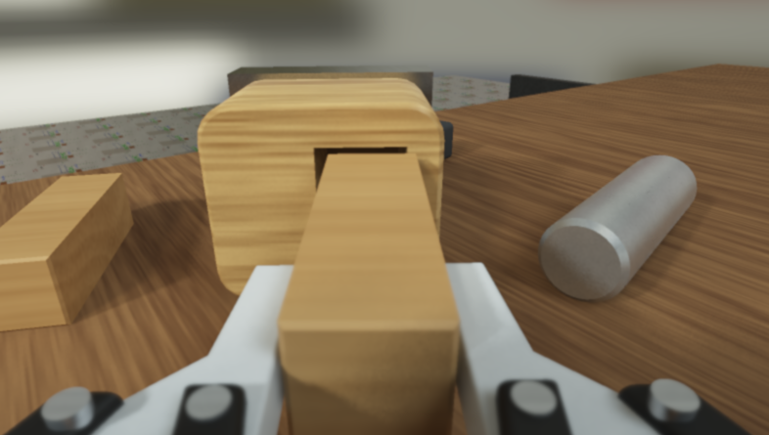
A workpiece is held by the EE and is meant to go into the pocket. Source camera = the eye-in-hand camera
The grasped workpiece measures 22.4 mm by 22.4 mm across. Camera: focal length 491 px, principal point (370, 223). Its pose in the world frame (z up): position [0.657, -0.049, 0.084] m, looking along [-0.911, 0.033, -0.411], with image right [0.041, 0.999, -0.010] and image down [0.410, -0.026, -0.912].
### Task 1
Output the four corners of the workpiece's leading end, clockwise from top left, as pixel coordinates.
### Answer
(332, 156), (412, 155), (410, 228), (335, 229)
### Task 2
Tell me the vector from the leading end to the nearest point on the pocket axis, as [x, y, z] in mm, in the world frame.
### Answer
[-0.1, -3.0, -0.1]
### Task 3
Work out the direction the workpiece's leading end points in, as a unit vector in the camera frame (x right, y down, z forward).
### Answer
[0.01, -0.41, 0.91]
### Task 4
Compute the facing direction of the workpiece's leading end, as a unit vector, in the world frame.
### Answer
[-1.00, 0.05, 0.00]
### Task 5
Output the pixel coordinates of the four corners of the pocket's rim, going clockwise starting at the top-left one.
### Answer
(313, 147), (407, 146), (405, 231), (318, 232)
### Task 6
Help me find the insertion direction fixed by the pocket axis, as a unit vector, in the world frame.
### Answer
[-1.00, 0.03, 0.00]
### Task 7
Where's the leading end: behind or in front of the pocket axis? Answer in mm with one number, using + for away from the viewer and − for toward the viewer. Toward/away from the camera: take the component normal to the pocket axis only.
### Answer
0
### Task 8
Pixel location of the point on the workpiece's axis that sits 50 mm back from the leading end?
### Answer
(370, 295)
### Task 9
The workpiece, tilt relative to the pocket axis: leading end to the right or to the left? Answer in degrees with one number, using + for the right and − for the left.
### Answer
1
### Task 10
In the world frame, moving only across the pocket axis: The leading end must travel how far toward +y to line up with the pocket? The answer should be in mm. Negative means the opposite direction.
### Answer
-3
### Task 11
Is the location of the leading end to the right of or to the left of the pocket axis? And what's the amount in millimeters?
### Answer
right, 3 mm
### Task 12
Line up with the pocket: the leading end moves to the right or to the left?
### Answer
left
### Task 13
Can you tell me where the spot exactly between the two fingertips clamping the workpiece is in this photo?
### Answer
(369, 287)
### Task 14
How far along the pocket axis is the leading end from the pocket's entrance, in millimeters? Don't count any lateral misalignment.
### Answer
2 mm
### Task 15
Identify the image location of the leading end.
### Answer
(372, 193)
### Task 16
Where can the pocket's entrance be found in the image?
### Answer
(361, 191)
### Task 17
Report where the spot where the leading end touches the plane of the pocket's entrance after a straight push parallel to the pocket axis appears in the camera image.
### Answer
(372, 190)
